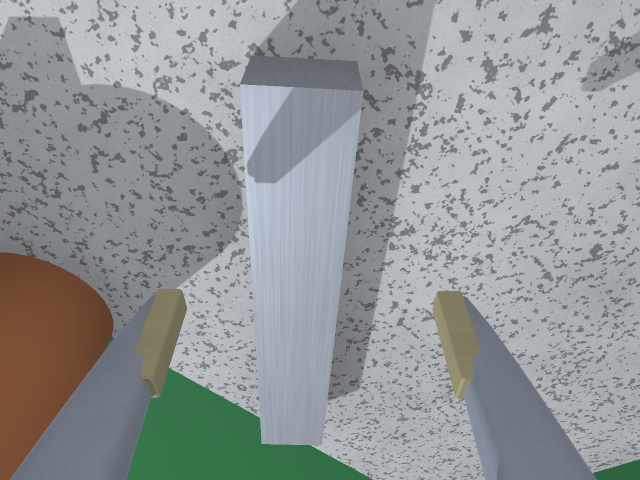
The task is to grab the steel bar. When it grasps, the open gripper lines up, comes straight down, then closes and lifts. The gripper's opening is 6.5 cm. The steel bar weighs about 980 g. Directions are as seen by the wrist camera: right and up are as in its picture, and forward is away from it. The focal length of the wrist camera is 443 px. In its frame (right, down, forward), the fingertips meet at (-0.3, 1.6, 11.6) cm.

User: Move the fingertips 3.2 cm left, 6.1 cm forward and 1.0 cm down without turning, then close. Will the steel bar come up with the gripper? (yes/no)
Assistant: no
